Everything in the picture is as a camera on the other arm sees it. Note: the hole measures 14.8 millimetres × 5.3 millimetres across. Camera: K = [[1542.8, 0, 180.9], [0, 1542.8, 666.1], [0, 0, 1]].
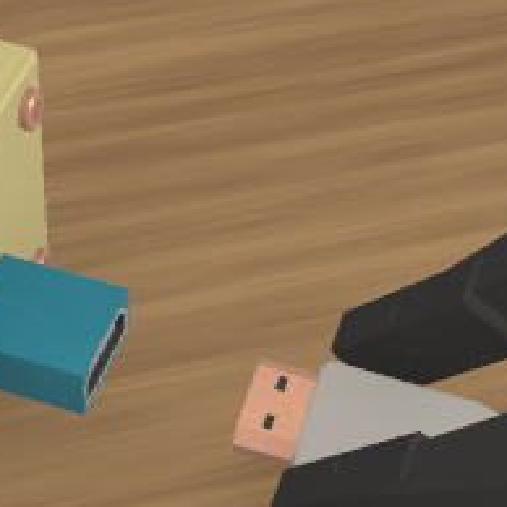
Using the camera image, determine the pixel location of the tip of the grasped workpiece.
(245, 401)
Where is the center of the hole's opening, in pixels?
(106, 351)
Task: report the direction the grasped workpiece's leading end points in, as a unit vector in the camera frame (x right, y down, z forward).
[-0.95, -0.29, 0.10]
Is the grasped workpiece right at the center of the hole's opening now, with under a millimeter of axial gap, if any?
no
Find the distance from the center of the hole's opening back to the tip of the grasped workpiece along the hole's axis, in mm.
20.9 mm
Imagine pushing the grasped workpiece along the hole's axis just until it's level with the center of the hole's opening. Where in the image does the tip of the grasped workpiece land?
(108, 362)
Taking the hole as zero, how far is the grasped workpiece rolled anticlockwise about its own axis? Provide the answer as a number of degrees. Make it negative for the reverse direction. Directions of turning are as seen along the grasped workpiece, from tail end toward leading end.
15
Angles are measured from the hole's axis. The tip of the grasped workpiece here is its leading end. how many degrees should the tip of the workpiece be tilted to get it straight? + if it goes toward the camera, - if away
-3°
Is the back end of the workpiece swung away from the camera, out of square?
Yes
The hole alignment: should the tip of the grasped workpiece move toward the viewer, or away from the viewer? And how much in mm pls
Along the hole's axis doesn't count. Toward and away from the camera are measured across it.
toward, 2.6 mm
